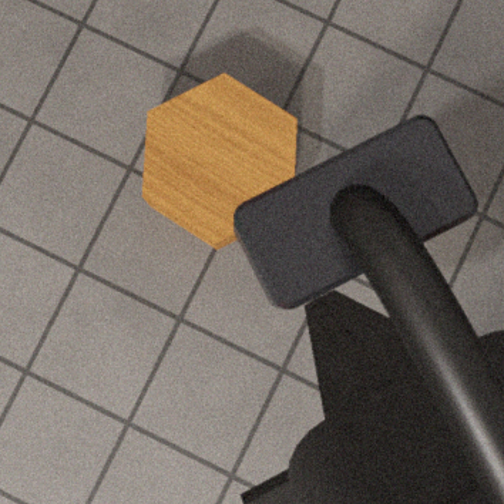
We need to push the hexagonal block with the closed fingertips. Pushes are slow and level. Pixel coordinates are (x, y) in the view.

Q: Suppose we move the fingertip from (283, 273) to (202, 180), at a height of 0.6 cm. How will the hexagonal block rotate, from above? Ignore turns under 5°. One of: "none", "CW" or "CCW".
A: CW
